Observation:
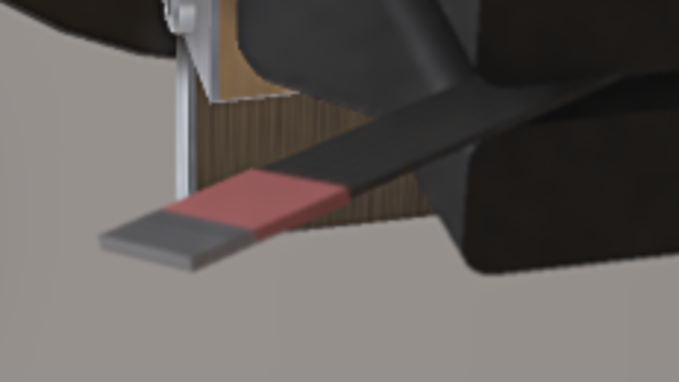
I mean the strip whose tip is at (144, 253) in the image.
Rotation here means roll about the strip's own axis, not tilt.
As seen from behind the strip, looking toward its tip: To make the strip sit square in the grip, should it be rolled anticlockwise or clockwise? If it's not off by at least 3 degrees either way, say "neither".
anticlockwise

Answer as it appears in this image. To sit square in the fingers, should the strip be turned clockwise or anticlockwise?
clockwise

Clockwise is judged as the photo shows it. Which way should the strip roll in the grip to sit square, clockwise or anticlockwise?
clockwise

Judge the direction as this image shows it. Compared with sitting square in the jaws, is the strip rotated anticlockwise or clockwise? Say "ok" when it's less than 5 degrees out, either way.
anticlockwise

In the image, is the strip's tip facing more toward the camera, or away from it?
toward
